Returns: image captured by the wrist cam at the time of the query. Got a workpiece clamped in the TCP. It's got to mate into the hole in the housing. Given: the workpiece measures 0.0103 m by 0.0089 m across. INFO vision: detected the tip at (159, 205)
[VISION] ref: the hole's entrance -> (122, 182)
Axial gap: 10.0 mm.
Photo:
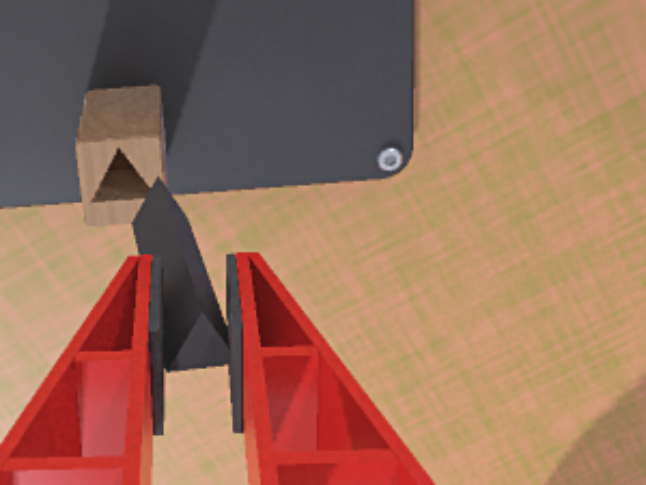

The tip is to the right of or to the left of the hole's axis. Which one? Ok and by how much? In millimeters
6.9 mm right
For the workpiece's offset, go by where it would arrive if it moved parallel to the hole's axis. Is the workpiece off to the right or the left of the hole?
It's off to the right.
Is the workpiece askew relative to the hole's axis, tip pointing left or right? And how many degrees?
8 degrees left
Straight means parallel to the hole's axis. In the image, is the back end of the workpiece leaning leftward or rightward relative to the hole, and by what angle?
Rightward, 8°
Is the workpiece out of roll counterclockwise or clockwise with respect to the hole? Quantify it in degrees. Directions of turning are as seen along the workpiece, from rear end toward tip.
3 degrees clockwise
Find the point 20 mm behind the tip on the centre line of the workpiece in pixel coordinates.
(176, 260)
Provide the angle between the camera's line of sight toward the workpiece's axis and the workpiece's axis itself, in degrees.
27
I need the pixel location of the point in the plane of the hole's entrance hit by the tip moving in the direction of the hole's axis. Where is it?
(159, 181)
